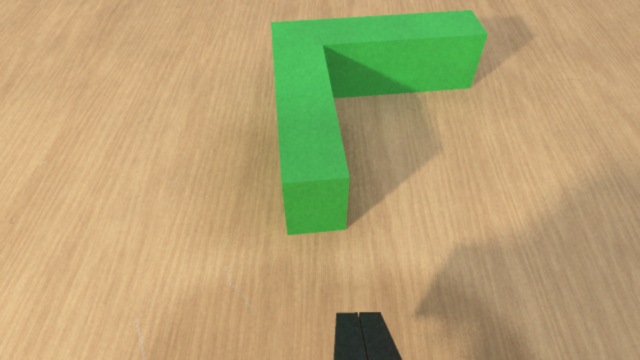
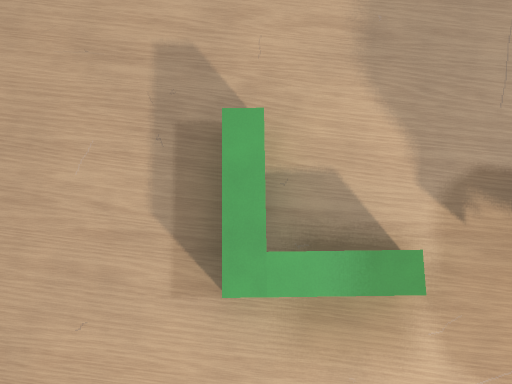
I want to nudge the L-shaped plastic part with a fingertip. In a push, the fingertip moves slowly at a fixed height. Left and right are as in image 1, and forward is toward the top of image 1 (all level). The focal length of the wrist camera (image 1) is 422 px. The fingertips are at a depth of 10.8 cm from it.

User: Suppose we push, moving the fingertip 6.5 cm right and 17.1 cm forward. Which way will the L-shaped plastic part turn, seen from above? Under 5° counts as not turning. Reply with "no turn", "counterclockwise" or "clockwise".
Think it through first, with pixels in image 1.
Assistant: The push goes from [358, 342] to [465, 7].
In image 1, it goes mostly up.
The center of mass is at [347, 86]. Projected to the push's height, it's at [348, 69].
The push's line passes right of the center of mass.
Pushing up, right of the center of mass, turns it counterclockwise.
Answer: counterclockwise
